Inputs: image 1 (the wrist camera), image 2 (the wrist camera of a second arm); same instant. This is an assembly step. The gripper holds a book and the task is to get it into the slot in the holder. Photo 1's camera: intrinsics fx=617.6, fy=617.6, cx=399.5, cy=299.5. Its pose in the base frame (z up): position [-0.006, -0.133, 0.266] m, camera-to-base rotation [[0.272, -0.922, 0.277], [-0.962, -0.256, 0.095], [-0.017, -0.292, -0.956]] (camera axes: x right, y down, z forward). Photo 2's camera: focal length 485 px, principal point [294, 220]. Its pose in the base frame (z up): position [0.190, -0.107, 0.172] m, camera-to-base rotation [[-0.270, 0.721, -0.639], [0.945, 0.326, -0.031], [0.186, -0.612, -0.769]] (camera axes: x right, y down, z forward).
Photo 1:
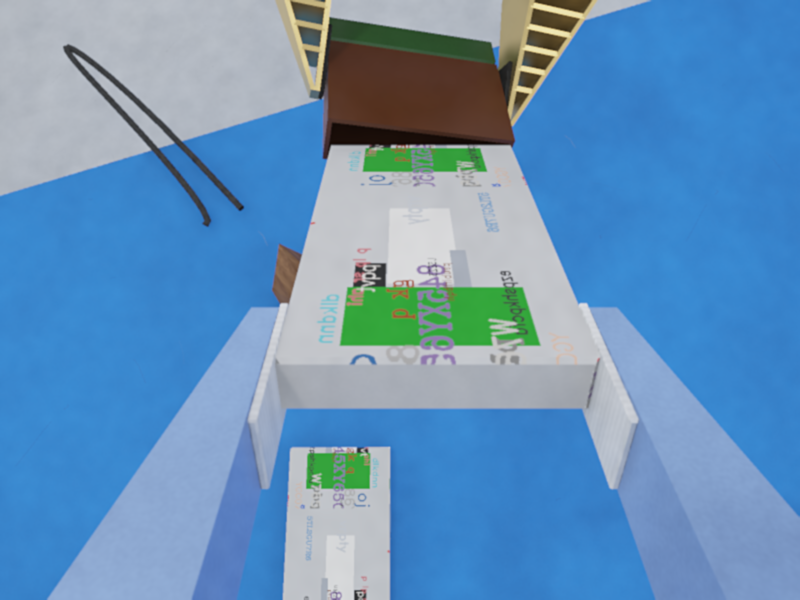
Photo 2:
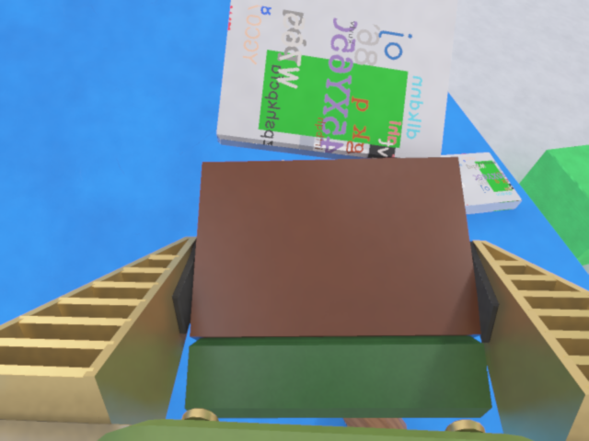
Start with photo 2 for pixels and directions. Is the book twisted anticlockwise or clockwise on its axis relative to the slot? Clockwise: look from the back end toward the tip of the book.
Anticlockwise
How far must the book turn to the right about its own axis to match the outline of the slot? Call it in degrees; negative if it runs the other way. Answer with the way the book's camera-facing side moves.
-11
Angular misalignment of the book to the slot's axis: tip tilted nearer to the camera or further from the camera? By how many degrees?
20 degrees further
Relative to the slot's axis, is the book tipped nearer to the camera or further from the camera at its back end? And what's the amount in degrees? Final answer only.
20 degrees nearer
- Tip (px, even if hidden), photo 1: [420, 163]
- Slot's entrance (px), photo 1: [418, 150]
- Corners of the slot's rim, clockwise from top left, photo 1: [331, 122], [509, 143], [496, 174], [327, 156]
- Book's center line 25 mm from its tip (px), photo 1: [422, 194]
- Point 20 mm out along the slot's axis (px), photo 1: [423, 193]
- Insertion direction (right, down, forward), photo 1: [-0.06, -0.82, 0.57]
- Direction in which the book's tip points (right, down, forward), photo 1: [0.00, -0.56, 0.83]
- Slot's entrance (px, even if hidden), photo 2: [328, 174]
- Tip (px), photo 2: [326, 155]
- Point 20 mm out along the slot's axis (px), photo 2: [326, 108]
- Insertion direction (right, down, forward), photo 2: [0.00, 0.94, -0.35]
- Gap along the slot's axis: 5.9 mm
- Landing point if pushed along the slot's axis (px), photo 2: [326, 175]
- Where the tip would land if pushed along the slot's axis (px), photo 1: [419, 150]
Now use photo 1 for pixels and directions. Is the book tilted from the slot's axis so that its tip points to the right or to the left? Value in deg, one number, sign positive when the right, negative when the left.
1
